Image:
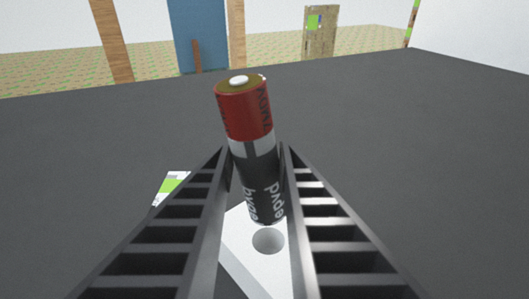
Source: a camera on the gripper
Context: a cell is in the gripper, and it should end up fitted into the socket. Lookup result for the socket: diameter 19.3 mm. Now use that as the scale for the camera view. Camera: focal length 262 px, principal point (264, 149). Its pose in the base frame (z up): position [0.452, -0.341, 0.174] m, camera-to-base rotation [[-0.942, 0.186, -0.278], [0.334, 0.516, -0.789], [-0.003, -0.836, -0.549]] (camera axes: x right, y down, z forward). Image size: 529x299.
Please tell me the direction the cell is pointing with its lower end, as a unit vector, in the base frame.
[-0.16, 0.03, -0.99]
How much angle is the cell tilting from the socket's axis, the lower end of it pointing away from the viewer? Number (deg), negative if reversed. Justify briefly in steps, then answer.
Lower end at (268, 211)
50 mm back along its center line: (247, 120)
If it were straight, that would be at (269, 117)
The difference has a component of 1.5 px toward the viewer
At about 1.2 px/mm, that's 1.5 / 1.2 = 1.2 mm
Its tail end leans asin(1.2 / 50) = 1° that way, so its lower end points away from the viewer
Answer: +1
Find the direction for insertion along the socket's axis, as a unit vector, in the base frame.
[0.00, 0.00, -1.00]
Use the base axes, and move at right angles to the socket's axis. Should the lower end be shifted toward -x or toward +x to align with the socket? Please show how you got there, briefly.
Move to the right ≈ 0.1 mm, along [-0.94, 0.35, 0.00]
Move away from the viewer ≈ 8.2 mm, along [-0.35, -0.94, 0.00]
x: 0.1 × -0.94 + 8.2 × -0.35 = -3.0 mm
Answer: -x
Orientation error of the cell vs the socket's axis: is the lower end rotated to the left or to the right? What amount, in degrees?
right, 9 degrees
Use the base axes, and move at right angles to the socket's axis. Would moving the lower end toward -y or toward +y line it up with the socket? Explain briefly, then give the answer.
Move to the right ≈ 0.1 mm, along [-0.94, 0.35, 0.00]
Move away from the viewer ≈ 8.2 mm, along [-0.35, -0.94, 0.00]
y: 0.1 × 0.35 + 8.2 × -0.94 = -7.7 mm
Answer: -y
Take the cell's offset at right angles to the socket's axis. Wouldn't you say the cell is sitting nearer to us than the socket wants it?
Yes
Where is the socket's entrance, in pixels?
(268, 240)
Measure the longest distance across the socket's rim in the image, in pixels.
33 px
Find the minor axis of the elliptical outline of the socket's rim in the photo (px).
28 px
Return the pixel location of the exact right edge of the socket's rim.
(285, 240)
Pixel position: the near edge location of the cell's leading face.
(268, 226)
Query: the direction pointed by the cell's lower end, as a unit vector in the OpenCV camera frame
[0.16, 0.81, 0.56]
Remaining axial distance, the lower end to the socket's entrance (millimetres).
32.2 mm
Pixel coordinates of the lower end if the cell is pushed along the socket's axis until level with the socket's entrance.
(268, 252)
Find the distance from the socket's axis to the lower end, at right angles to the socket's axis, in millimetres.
8.2 mm
